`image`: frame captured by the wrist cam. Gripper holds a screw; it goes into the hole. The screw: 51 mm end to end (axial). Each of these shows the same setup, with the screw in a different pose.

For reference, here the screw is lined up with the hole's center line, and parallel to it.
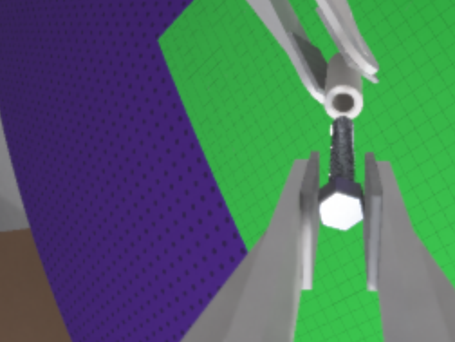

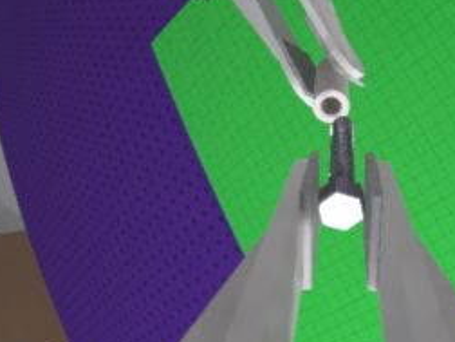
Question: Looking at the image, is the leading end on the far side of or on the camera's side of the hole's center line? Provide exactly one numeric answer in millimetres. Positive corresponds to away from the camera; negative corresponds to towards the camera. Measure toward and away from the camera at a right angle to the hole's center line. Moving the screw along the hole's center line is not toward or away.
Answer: -6

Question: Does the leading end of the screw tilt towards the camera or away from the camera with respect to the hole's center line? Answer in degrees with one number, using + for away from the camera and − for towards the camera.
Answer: 0

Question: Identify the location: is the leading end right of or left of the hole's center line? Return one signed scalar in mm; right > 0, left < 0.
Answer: 5

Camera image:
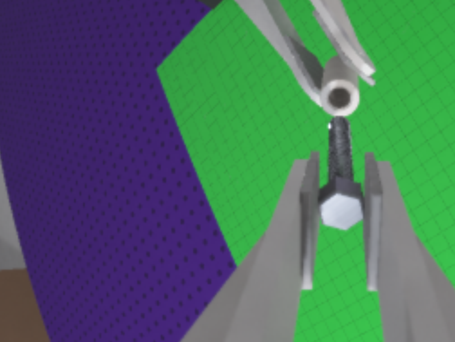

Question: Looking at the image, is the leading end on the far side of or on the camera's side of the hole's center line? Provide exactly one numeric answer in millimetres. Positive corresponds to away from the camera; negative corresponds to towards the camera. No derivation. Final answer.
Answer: 5

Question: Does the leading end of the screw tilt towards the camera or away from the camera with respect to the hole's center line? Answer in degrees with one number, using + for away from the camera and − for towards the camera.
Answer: -6

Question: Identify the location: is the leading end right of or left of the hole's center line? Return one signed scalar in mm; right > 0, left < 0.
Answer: 0

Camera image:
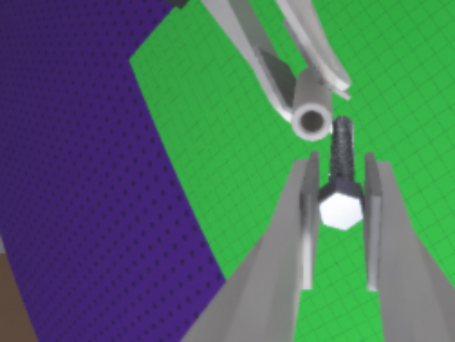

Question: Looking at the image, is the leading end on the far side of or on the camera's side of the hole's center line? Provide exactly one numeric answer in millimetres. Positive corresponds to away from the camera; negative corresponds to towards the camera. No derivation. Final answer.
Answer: 1

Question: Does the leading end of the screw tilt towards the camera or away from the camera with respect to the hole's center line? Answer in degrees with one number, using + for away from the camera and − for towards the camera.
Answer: -2

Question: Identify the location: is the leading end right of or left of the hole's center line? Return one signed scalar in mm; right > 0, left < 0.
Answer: 11

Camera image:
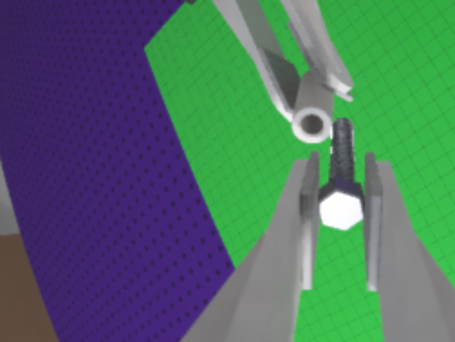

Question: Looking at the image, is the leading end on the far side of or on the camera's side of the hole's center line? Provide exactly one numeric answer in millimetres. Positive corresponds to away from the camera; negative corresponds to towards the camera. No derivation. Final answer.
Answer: -3

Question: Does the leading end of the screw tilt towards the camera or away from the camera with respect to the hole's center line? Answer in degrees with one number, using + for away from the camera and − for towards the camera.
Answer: 1

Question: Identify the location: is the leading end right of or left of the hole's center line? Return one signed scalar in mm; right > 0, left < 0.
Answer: 11

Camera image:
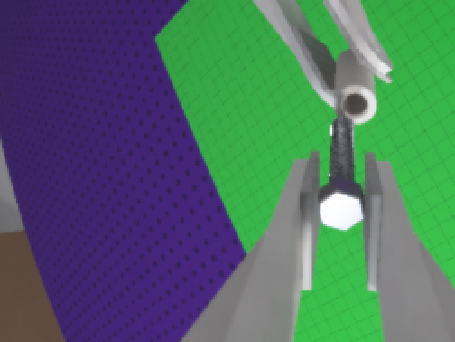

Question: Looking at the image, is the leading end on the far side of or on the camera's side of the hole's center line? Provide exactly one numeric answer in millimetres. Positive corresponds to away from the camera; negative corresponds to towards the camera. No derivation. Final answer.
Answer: 8

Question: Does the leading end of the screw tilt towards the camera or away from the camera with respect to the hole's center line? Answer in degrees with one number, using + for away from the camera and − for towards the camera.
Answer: 0

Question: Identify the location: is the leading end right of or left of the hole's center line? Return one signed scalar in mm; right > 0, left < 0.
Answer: -4

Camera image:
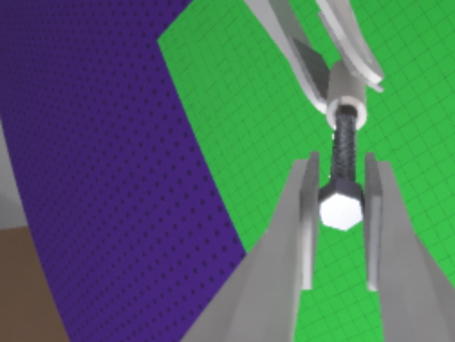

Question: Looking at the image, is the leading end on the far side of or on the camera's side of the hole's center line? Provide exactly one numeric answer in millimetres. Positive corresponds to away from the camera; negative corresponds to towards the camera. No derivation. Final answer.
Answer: 0

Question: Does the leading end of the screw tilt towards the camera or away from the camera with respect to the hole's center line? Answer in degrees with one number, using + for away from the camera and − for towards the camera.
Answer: -1

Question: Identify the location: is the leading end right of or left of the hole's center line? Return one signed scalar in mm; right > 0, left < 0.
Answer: 0

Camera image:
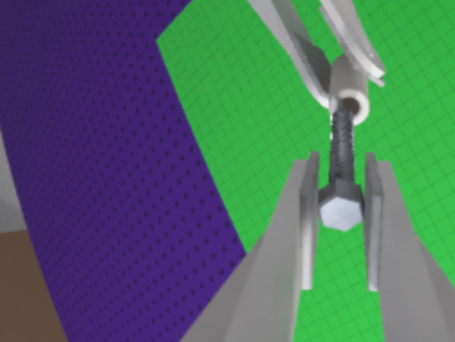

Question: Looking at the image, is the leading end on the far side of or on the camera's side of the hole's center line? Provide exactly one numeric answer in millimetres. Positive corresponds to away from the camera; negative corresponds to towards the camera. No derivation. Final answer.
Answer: 0

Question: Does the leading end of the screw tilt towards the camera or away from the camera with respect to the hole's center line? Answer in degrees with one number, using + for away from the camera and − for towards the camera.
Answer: -4

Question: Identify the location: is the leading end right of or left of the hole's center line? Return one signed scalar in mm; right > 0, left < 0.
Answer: -2
